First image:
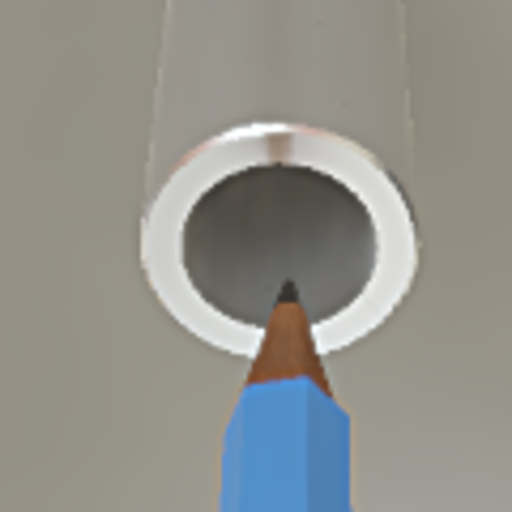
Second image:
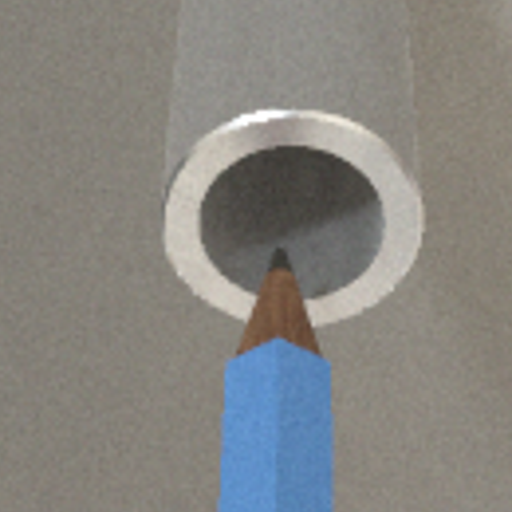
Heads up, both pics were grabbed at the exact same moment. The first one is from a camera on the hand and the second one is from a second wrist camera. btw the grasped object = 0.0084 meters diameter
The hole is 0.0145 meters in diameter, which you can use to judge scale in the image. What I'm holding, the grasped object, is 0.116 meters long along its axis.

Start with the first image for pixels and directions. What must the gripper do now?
It's lined up and straight, so slide it straight in.
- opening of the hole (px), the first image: (279, 248)
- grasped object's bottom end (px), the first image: (289, 284)
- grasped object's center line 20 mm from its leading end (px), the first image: (285, 465)
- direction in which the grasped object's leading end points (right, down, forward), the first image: [0.00, -0.41, 0.91]
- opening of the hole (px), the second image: (291, 224)
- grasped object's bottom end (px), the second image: (280, 251)
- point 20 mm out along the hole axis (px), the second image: (290, 391)
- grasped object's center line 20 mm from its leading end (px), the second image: (277, 423)
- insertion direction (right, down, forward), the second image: [0.00, -0.43, 0.90]
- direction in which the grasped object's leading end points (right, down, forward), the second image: [-0.01, -0.43, 0.91]
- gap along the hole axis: 4 mm
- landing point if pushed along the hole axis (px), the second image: (280, 222)
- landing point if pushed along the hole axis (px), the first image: (289, 253)
